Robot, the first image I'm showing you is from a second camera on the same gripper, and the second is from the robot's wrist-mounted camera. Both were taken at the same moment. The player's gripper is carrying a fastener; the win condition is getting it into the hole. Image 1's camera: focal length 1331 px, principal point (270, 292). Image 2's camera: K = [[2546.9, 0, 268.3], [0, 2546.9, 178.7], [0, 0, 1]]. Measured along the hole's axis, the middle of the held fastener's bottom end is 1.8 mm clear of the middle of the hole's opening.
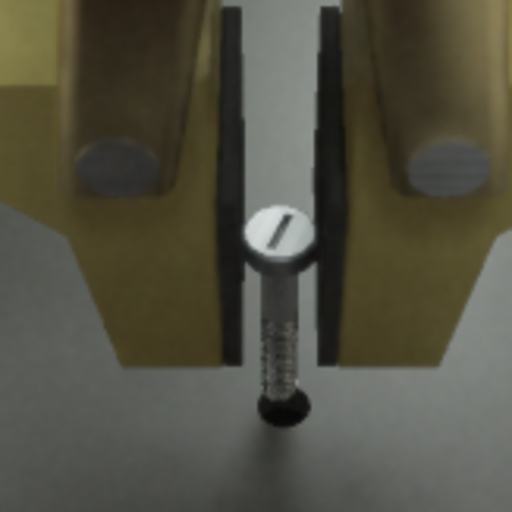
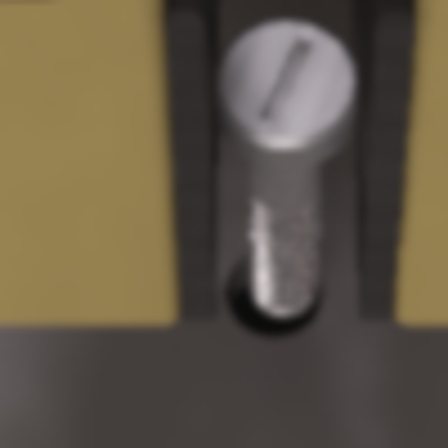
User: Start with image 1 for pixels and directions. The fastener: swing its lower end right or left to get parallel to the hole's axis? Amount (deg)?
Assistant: 0°
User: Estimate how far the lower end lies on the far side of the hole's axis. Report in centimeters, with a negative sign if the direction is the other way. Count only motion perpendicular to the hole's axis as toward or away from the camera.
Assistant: 0.06
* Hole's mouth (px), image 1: (283, 406)
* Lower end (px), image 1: (278, 387)
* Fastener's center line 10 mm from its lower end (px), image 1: (279, 309)
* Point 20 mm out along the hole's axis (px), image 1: (285, 243)
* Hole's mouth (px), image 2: (274, 292)
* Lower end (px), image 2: (284, 286)
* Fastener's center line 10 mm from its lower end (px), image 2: (285, 185)
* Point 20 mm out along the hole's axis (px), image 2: (275, 75)
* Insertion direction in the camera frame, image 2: [0.00, 0.46, 0.89]
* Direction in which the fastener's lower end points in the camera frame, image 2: [0.00, 0.46, 0.89]
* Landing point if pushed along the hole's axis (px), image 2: (283, 303)
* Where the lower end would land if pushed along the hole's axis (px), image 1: (278, 400)
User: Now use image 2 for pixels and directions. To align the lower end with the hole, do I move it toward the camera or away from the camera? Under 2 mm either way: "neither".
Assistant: neither
